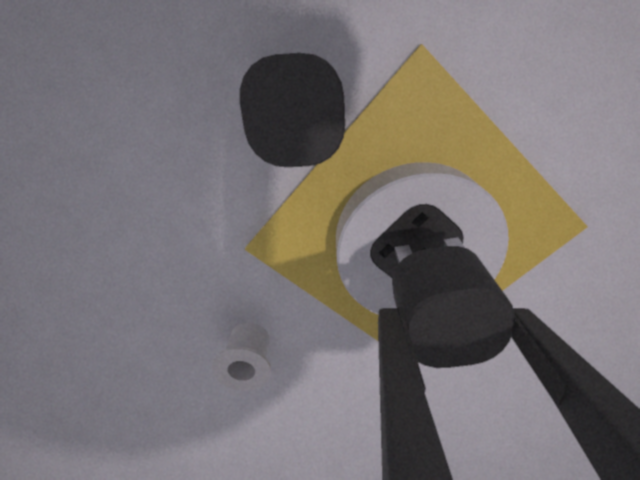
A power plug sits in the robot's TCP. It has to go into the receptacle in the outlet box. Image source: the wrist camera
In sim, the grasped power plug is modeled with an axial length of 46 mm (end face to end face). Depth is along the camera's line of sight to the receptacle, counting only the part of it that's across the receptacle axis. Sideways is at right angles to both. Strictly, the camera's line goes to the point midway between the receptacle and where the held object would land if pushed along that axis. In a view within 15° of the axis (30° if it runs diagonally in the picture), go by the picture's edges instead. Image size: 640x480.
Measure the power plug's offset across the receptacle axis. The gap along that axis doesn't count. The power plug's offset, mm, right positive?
1.2 mm

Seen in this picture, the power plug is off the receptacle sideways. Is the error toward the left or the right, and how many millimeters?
Toward the right, 1.2 mm

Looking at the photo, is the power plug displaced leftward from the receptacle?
No

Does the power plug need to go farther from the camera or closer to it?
Closer to the camera, by 4.1 mm.

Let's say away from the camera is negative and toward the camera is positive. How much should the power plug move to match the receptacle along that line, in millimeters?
+4.1 mm

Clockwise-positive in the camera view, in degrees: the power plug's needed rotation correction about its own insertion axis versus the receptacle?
-39°
